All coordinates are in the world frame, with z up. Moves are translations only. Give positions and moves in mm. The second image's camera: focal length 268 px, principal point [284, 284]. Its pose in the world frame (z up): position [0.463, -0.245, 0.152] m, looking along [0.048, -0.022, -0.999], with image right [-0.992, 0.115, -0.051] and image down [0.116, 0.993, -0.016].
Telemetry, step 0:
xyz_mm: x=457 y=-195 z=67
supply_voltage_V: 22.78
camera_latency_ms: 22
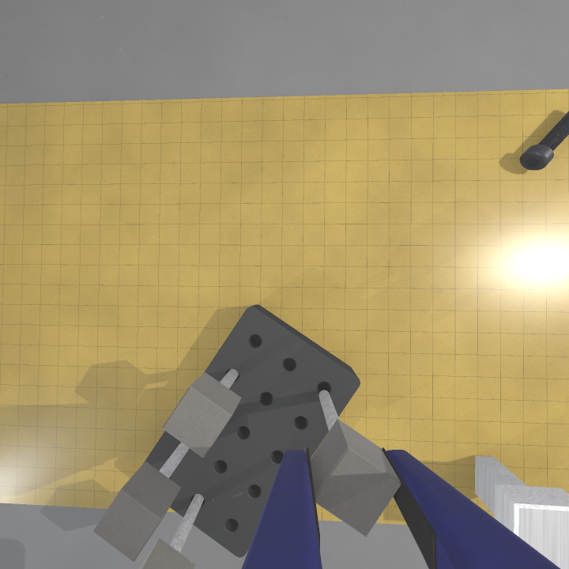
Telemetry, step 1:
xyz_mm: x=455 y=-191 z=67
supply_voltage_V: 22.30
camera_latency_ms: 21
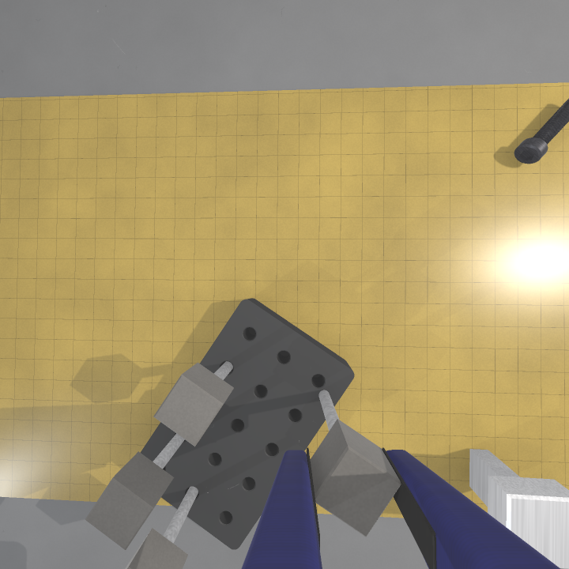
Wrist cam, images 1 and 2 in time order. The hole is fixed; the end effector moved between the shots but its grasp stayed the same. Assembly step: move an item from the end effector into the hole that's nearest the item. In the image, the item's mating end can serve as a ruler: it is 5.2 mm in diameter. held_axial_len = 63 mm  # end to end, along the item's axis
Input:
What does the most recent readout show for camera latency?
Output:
21 ms
